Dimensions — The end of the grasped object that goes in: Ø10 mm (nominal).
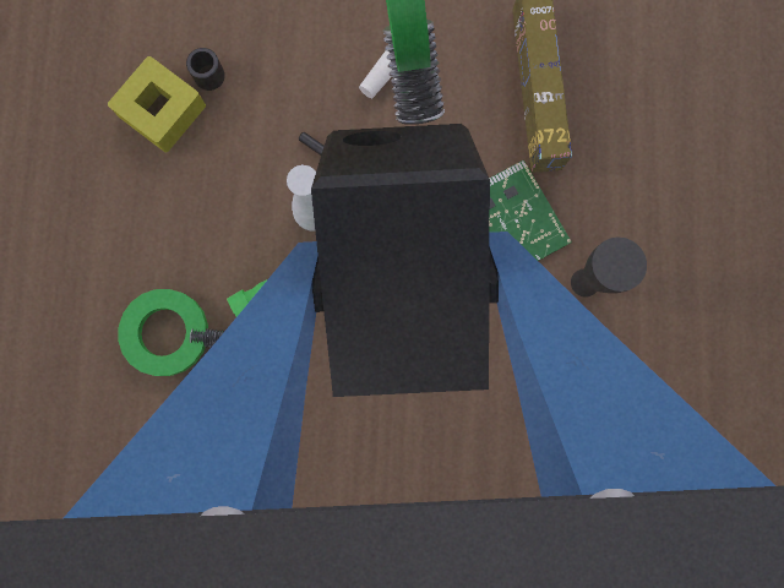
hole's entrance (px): (372, 138)
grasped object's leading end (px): (420, 116)
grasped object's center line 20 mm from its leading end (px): (405, 11)
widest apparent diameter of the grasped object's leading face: 48 px
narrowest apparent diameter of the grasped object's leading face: 14 px
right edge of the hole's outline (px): (401, 136)
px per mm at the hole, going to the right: 5.3
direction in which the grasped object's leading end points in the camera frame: [0.15, 0.85, 0.50]
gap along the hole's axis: 2 mm
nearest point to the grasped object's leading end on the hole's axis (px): (371, 129)
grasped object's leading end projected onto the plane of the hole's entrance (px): (420, 125)
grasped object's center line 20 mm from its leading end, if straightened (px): (416, 9)
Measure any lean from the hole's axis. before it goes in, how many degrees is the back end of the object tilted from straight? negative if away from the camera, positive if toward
+4°
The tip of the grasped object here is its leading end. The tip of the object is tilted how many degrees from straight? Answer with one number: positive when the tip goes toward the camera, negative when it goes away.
-4°
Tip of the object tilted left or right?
Right
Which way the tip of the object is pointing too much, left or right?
It points too much to the right.
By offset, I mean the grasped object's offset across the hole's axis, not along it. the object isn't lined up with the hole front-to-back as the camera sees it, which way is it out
back, away from the camera
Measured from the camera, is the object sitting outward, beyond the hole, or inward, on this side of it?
Outward
